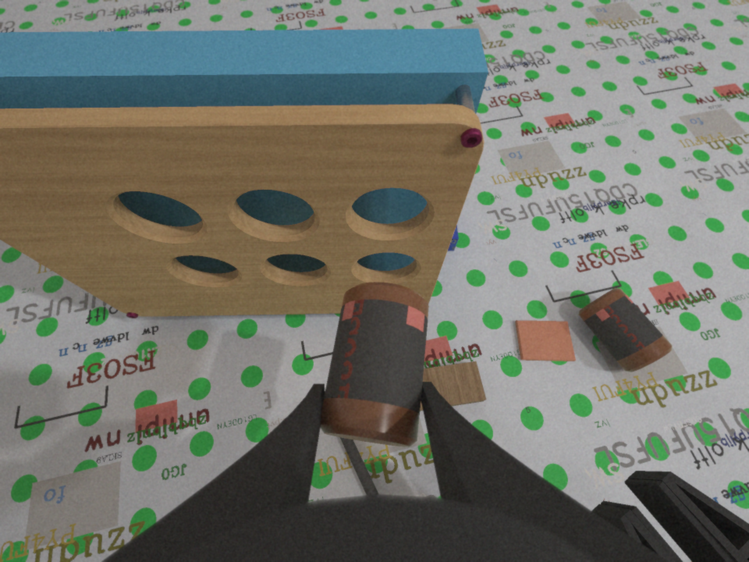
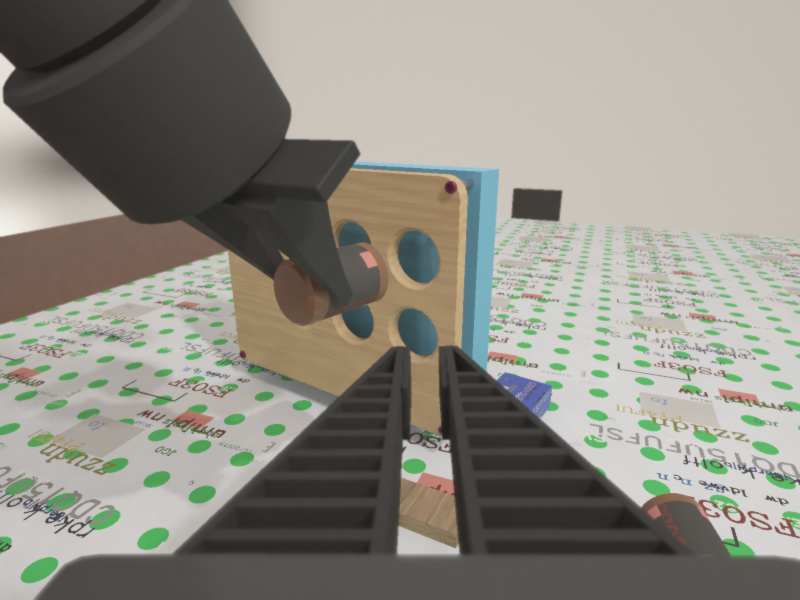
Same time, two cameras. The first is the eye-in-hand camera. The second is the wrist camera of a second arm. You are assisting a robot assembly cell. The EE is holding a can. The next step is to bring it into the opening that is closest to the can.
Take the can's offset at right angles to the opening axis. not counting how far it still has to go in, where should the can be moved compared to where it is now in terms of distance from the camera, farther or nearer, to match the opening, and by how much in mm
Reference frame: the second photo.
nearer, 2 mm

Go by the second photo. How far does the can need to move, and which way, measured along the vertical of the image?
2 mm toward the bottom

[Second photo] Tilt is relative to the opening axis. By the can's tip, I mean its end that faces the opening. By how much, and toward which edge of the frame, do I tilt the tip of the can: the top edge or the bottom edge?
4° toward the top edge

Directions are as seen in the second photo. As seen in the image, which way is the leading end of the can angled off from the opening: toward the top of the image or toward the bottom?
bottom

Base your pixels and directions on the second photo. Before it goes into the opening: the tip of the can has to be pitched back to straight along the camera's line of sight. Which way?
Away from the lens
